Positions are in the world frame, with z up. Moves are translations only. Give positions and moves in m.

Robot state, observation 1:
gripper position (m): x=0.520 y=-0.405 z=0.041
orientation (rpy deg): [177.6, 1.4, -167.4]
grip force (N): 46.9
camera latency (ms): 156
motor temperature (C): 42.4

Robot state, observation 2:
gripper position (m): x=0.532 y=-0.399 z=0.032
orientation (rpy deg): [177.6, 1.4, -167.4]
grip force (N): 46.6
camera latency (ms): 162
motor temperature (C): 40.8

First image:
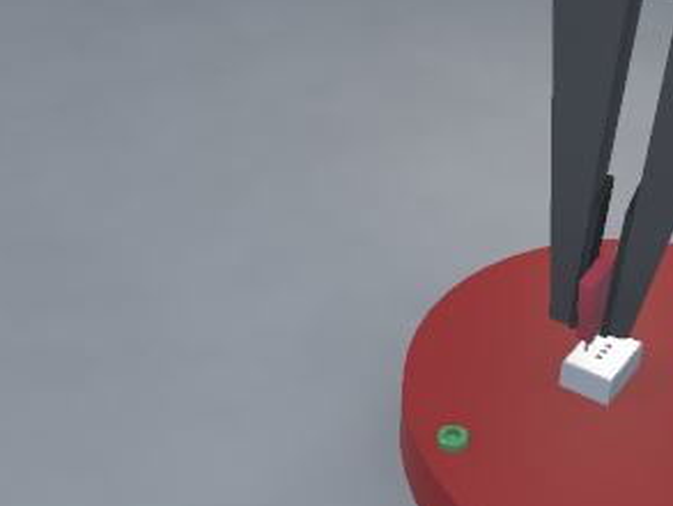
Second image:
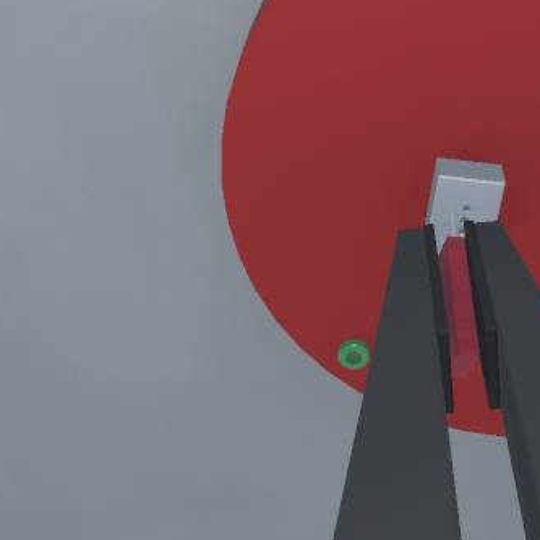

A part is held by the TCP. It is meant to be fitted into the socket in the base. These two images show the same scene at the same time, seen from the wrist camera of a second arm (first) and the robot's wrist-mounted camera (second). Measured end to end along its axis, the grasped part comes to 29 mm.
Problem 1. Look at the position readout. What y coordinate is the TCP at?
-0.399 m
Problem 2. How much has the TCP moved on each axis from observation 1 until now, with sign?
x=0.012 y=0.006 z=-0.009
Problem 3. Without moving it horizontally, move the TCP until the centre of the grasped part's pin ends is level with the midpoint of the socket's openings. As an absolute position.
x=0.532 y=-0.399 z=0.031
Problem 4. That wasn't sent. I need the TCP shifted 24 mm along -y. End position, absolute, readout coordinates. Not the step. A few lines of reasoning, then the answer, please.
Now at x=0.532 y=-0.399 z=0.032
Move by x=0.000 y=-0.024 z=0.000
x: 0.532 + 0.000 = 0.532
y: -0.399 - 0.024 = -0.423
z: 0.032 + 0.000 = 0.032
Answer: x=0.532 y=-0.423 z=0.032
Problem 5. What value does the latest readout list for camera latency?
162 ms
